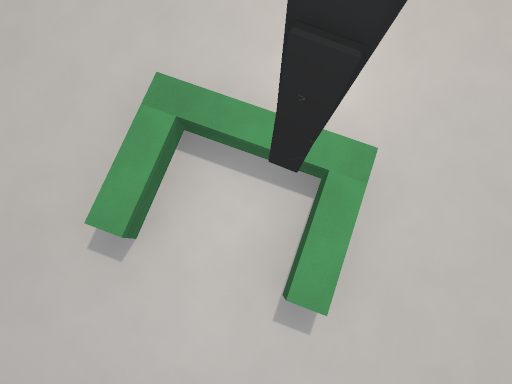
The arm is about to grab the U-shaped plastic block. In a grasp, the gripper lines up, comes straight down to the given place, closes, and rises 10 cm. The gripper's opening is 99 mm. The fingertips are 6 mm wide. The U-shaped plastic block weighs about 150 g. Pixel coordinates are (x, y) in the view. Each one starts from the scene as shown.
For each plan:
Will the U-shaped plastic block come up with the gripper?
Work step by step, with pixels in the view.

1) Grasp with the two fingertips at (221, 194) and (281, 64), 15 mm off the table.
Way in: clear.
The fingers overlap it by 7 mm from their tips.
Width at the pads: 23 mm
Once gripped, the pads press on it head-on.
Weight: about 150 g
Center of mass: (243, 169), 26 mm horizontally from the middle of where it's gripped
The pads can hold that.
Answer: Yes

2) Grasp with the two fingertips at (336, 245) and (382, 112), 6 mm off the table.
Way in: a finger hits the U-shaped plastic block at (347, 248).
Answer: No

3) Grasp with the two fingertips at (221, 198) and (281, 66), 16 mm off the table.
Way in: clear.
The fingers overlap it by 6 mm from their tips.
Width at the pads: 23 mm
Once gripped, the pads press on it head-on.
Weight: about 150 g
Center of mass: (243, 169), 27 mm horizontally from the middle of where it's gripped
The pads can hold that.
Answer: Yes

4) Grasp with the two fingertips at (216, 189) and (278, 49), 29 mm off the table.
Way in: clear.
Between the pads: nothing. They close 7 mm short of it.
Answer: No

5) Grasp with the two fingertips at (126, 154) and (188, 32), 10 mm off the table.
Way in: a finger hits the U-shaped plastic block at (121, 151).
Answer: No

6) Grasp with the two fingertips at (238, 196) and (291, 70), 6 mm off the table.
Way in: clear.
The fingers overlap it by 16 mm from their tips.
Width at the pads: 24 mm
Once gripped, the pads press on it head-on.
Weight: about 150 g
Center of mass: (243, 169), 30 mm horizontally from the middle of where it's gripped
The pads can hold that.
Answer: Yes

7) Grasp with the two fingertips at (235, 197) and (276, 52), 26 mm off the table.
Way in: clear.
Between the pads: nothing. They close 4 mm short of it.
Answer: No
